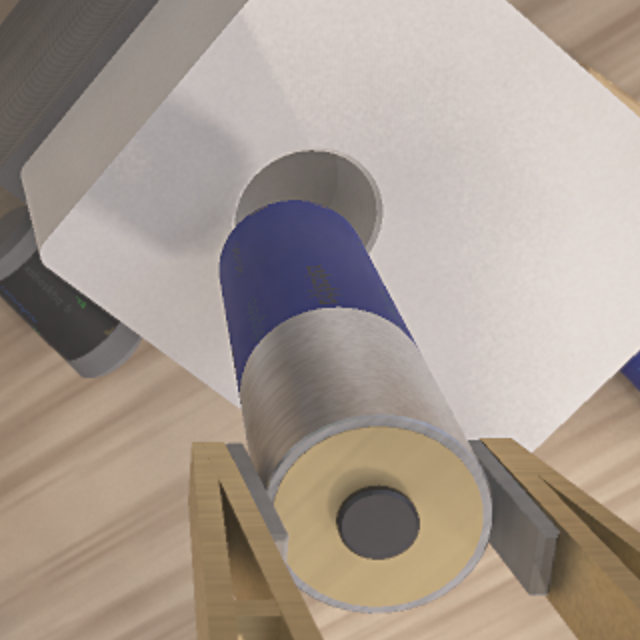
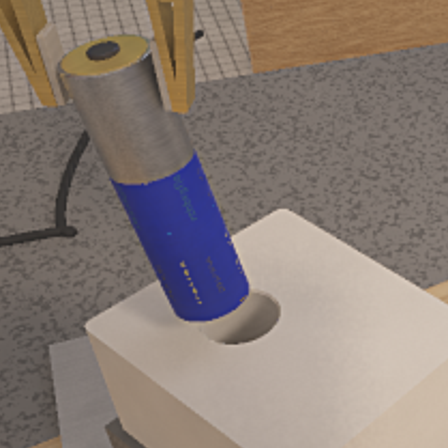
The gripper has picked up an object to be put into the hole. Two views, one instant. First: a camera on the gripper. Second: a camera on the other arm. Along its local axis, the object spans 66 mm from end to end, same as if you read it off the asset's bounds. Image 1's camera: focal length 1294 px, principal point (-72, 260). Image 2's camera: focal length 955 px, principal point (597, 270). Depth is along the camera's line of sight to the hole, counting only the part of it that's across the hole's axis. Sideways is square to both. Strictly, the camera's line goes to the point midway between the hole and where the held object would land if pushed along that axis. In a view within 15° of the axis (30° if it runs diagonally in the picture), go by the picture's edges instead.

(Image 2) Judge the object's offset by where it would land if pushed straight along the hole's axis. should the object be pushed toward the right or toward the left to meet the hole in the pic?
toward the right

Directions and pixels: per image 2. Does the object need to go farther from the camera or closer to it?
Farther from the camera, by 1.6 mm.

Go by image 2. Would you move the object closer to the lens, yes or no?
No

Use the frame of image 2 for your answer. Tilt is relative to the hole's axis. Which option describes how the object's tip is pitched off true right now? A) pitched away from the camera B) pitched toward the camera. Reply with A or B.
B

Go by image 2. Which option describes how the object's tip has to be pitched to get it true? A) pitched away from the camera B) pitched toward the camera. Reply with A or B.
A

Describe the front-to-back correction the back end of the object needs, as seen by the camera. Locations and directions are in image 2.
Leaning toward the camera

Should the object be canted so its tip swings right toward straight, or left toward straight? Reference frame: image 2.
Left
